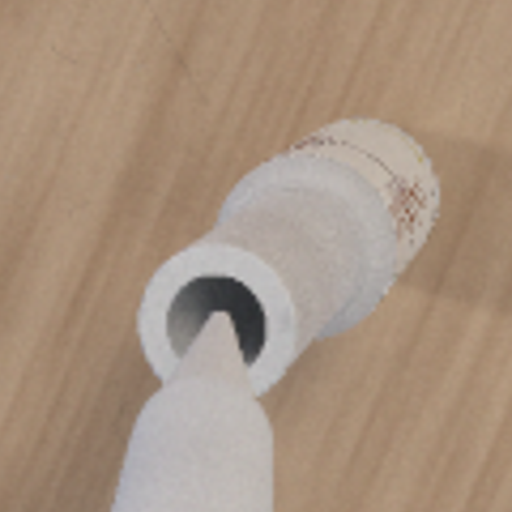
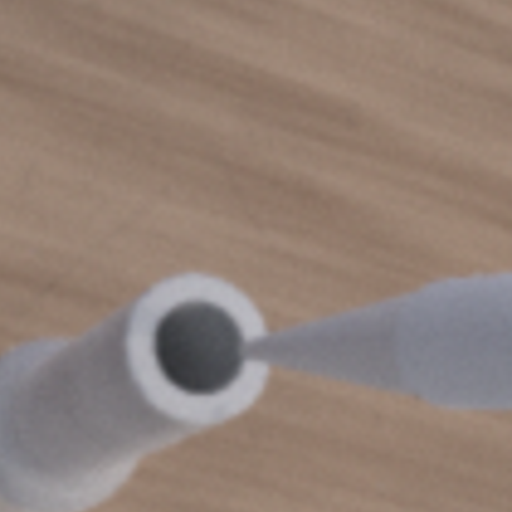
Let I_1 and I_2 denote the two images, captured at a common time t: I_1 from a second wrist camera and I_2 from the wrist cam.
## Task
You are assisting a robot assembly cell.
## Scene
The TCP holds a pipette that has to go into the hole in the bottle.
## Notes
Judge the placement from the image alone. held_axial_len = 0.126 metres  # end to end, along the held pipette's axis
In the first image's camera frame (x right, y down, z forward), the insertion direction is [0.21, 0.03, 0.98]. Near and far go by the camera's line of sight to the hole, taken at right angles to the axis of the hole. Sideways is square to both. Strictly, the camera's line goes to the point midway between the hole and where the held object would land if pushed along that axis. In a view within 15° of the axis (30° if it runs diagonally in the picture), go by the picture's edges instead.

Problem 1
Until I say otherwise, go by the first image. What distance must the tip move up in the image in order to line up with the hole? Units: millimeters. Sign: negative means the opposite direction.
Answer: -2
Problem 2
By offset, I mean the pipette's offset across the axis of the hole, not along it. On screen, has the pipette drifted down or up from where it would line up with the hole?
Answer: Up
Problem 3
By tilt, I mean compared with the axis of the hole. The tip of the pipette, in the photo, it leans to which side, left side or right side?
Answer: left
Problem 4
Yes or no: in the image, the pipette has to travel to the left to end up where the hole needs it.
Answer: Yes
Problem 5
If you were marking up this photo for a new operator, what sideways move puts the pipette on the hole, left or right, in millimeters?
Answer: Left, 2 mm
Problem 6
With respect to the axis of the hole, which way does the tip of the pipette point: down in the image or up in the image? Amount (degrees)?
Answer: Up, 1°
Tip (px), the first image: [220, 320]
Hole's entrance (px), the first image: [216, 326]
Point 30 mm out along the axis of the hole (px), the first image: [156, 379]
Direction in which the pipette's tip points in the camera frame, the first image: [0.04, 0.01, 1.00]
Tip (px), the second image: [247, 349]
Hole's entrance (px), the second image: [200, 347]
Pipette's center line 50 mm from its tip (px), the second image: [437, 344]
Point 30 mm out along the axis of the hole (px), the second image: [293, 296]
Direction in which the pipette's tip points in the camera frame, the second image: [-0.46, 0.00, 0.89]
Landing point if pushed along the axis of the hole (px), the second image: [221, 363]
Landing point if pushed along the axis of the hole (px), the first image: [235, 306]
